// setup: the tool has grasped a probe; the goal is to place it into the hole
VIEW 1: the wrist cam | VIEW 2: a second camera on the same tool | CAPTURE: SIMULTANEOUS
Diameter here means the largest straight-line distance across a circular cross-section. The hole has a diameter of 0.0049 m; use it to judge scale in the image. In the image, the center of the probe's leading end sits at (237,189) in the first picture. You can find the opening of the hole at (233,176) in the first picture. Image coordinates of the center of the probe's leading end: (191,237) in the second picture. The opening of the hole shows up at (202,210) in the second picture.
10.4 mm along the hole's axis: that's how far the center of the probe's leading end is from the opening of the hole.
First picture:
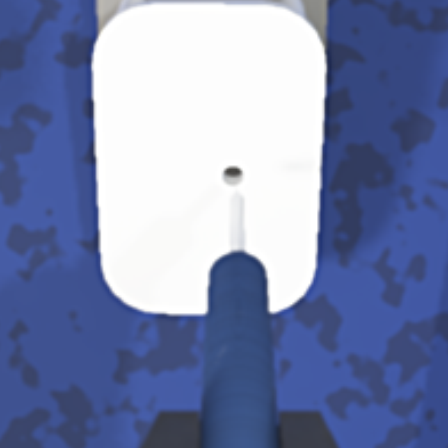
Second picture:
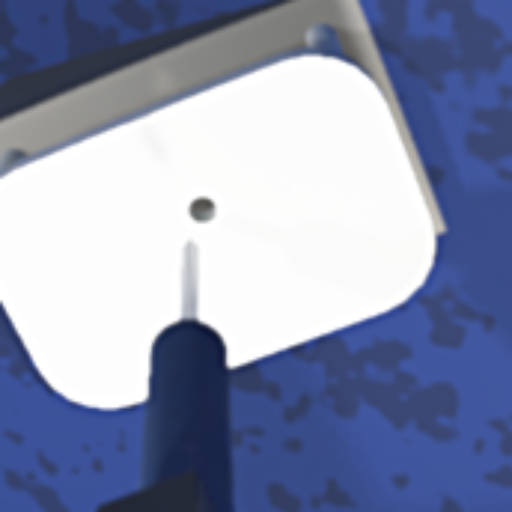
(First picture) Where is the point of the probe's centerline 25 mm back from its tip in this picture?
(237,249)
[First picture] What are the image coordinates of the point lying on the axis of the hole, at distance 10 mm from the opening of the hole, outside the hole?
(232,196)
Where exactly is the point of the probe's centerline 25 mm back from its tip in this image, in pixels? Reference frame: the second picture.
(189,316)
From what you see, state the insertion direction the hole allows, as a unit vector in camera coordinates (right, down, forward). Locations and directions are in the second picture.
[0.00, -0.55, 0.84]
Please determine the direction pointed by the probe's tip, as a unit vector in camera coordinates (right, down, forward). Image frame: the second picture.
[0.01, -0.54, 0.84]
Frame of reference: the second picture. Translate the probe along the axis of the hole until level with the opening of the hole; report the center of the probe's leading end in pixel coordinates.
(191,209)
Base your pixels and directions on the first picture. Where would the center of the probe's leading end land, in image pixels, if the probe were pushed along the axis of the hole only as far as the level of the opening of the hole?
(237,168)
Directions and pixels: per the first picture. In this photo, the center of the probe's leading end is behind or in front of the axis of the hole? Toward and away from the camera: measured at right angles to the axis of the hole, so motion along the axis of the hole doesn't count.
in front
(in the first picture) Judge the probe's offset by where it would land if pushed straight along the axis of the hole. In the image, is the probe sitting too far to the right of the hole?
Yes
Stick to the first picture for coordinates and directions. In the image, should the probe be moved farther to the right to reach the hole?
No
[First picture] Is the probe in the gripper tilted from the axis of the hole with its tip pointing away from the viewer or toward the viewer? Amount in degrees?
0 deg
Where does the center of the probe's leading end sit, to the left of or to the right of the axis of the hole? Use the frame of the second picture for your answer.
left
